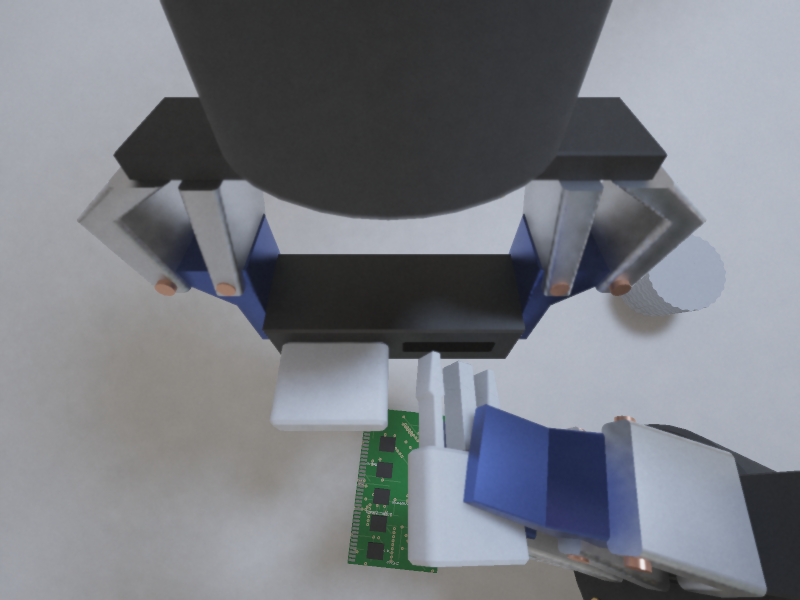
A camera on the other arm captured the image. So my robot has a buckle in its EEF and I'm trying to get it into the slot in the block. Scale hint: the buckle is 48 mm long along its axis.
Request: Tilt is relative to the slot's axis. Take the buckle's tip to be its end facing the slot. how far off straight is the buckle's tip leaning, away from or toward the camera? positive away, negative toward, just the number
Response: +2°

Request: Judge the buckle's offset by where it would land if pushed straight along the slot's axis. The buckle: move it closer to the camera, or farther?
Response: Closer

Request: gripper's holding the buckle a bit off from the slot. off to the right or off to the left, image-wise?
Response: to the right

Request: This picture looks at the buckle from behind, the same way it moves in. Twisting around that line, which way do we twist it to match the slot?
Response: Counterclockwise.

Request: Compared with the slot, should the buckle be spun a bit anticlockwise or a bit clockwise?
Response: anticlockwise

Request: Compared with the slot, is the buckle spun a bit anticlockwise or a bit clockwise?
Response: clockwise

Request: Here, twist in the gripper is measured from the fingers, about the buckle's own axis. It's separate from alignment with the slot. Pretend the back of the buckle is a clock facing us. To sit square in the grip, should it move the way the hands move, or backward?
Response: It should move backward, 13°.
